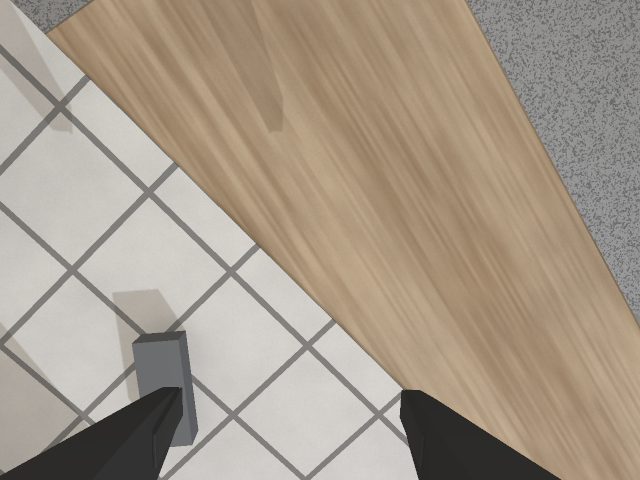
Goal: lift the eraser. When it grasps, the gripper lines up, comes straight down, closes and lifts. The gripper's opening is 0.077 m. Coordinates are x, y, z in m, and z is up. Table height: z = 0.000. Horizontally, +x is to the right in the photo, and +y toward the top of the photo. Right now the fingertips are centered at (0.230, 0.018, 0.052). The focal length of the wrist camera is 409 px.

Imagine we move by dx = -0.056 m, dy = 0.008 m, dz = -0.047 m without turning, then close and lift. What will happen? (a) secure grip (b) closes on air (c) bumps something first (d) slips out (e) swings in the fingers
a
